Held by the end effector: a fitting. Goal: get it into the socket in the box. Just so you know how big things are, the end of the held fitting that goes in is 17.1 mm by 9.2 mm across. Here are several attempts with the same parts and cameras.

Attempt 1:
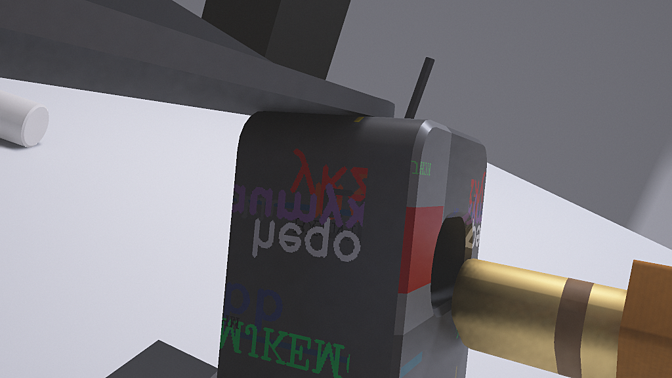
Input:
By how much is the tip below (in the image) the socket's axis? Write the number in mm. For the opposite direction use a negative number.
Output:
5.2
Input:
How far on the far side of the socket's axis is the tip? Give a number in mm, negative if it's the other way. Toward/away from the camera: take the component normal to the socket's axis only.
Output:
8.6
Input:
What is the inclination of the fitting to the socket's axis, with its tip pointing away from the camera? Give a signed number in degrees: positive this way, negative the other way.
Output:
4
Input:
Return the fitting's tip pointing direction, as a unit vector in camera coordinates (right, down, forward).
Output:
[-0.86, -0.14, 0.49]

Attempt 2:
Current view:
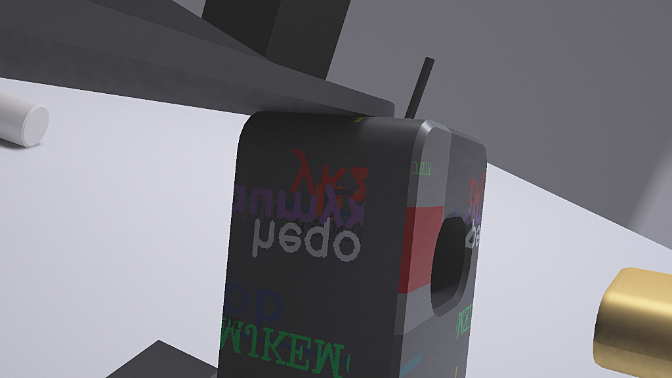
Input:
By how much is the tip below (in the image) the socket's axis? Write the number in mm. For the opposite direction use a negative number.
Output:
3.3
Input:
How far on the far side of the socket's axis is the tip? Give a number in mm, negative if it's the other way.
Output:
3.7
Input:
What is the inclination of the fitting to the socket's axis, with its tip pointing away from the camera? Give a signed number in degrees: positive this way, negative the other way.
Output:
10
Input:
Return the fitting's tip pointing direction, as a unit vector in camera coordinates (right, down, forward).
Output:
[-0.80, -0.12, 0.58]

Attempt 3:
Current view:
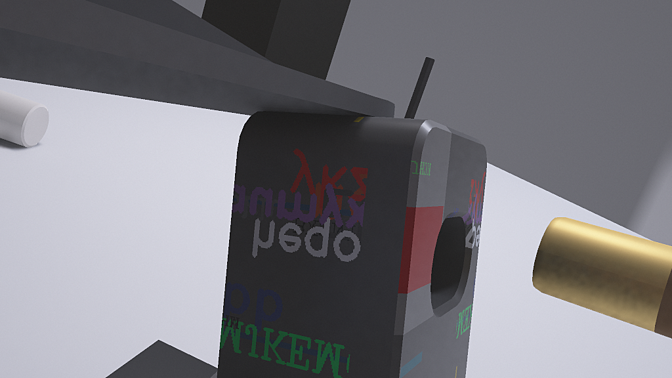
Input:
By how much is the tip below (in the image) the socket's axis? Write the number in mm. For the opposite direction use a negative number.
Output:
-2.6
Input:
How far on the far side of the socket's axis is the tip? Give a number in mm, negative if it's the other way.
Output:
1.3
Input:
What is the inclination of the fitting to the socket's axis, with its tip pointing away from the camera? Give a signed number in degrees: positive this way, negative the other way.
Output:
9
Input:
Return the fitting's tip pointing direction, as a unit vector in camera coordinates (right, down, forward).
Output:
[-0.79, -0.25, 0.56]

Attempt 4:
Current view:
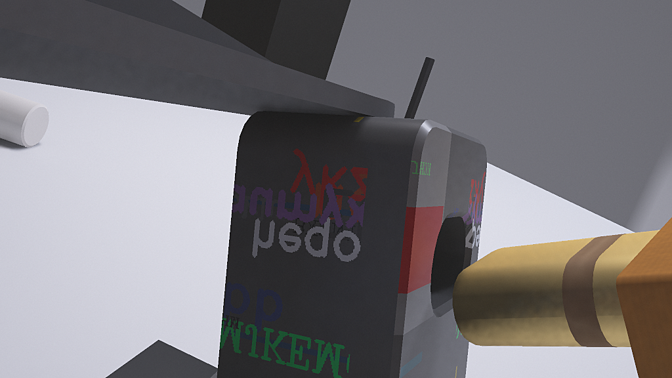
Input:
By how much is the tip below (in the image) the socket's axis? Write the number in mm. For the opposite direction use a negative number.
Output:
3.4
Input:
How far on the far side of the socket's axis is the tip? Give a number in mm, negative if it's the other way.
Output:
-1.0
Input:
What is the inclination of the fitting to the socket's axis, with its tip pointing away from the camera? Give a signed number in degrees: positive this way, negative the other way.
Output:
20
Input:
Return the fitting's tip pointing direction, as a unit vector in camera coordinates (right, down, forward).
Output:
[-0.73, 0.17, 0.67]

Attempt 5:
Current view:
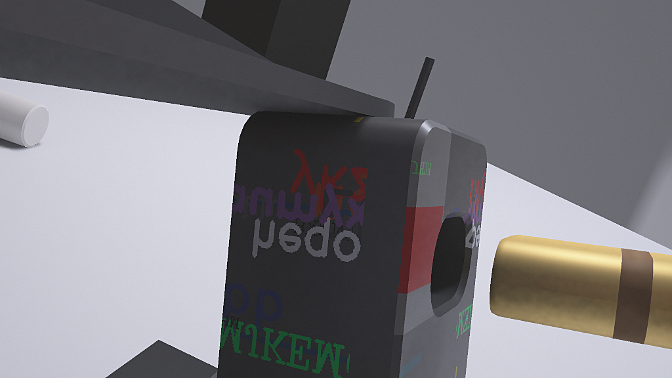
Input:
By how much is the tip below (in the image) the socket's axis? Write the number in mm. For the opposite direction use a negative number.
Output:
0.4
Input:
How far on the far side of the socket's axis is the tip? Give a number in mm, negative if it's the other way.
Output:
0.1
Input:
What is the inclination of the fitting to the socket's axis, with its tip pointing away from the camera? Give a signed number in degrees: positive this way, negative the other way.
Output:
0
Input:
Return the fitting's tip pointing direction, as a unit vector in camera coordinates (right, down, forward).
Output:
[-0.90, -0.11, 0.42]

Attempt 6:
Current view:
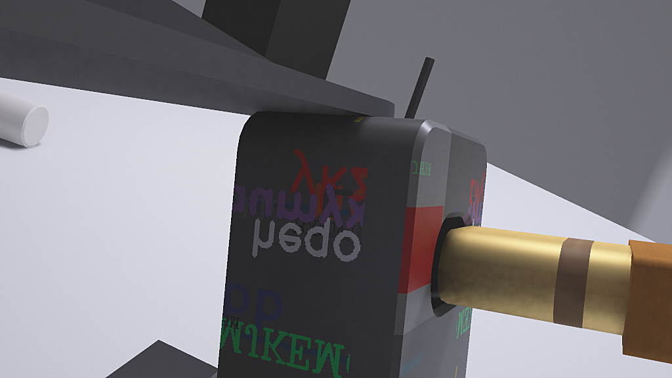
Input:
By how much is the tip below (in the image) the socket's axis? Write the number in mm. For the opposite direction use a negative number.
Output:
0.0
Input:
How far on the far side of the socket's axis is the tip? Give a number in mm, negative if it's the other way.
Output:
0.0
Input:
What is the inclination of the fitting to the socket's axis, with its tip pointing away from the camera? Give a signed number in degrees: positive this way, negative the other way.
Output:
0
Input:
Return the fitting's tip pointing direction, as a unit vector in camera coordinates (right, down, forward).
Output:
[-0.90, -0.10, 0.42]

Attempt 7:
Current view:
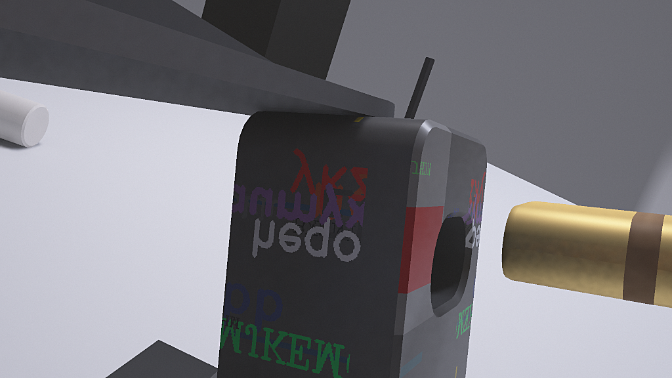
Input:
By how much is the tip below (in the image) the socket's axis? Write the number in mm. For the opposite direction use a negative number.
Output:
-4.1
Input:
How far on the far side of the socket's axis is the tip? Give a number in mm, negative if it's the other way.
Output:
2.3
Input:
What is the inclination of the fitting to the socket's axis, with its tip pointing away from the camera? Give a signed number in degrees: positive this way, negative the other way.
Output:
4
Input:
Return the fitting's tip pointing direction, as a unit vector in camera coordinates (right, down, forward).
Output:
[-0.87, -0.10, 0.49]

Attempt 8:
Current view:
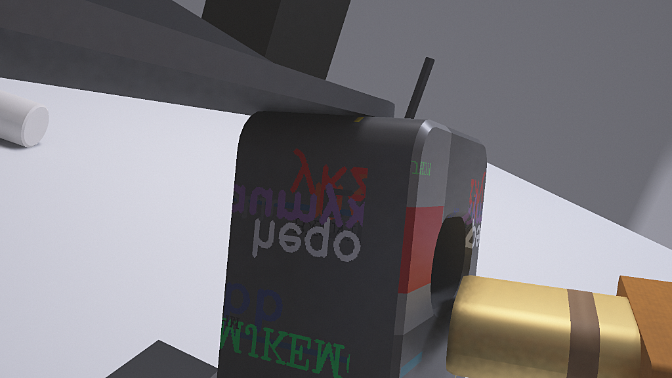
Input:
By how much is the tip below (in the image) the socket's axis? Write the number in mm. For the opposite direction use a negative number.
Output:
7.4
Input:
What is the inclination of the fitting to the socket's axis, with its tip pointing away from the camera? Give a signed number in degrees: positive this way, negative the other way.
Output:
-7
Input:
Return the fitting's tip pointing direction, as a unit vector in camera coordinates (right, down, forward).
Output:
[-0.95, -0.10, 0.30]
